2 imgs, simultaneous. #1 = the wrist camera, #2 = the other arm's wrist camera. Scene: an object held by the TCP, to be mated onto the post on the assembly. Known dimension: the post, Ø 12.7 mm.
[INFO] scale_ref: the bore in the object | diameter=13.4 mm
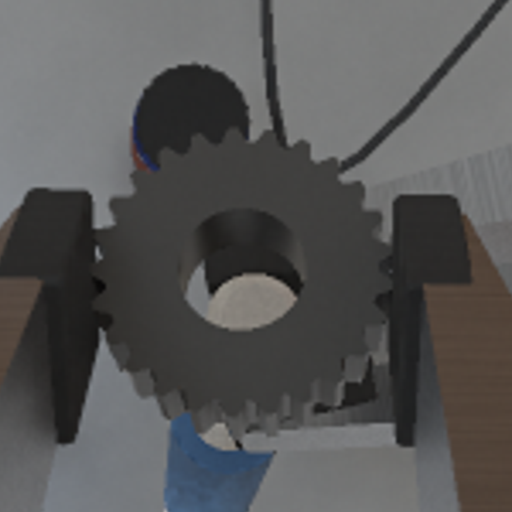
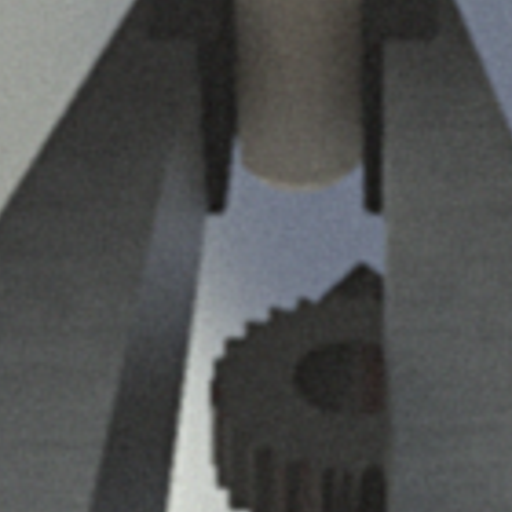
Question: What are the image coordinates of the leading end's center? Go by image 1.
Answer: [245, 299]
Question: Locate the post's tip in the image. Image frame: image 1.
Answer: [256, 315]
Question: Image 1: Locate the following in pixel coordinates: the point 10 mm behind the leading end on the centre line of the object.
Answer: [242, 272]
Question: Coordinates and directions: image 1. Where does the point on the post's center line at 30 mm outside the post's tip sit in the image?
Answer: [275, 244]
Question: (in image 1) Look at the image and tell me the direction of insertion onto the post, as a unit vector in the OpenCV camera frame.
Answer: [-0.15, 0.29, 0.94]
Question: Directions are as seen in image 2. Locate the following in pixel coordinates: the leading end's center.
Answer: [352, 376]
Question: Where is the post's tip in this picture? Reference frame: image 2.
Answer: [301, 173]
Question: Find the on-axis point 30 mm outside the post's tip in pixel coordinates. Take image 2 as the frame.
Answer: [305, 419]
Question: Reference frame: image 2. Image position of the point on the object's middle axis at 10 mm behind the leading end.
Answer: [350, 446]
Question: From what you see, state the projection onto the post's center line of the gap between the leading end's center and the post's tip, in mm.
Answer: 27.1 mm
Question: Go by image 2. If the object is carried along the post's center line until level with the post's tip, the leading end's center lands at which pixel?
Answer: [352, 156]
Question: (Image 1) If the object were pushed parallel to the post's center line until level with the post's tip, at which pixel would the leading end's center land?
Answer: [232, 357]
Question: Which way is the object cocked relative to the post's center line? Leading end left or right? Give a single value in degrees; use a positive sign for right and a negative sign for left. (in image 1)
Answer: +5.6
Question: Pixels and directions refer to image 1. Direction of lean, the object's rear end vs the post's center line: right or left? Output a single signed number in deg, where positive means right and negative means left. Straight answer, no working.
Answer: -5.6
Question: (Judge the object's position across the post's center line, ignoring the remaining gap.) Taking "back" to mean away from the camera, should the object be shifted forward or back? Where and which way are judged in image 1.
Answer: back
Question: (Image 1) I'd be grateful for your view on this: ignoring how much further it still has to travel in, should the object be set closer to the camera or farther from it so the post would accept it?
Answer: farther
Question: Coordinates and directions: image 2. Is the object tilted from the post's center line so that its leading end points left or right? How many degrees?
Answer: right, 1.3 degrees
